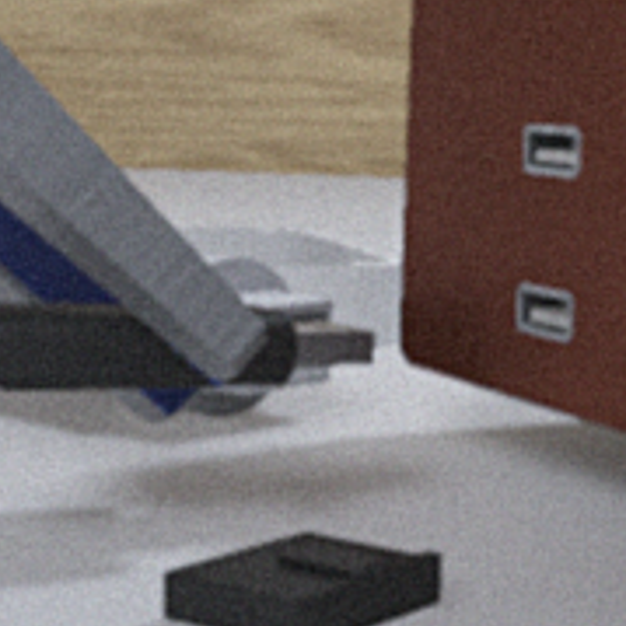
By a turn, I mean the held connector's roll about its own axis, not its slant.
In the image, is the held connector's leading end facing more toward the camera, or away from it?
away
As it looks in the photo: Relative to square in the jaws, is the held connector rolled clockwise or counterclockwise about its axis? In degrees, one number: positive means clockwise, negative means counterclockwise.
20
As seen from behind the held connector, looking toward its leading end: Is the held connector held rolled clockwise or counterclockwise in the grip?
clockwise
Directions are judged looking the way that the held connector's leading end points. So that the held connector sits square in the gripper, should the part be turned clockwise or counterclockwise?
counterclockwise
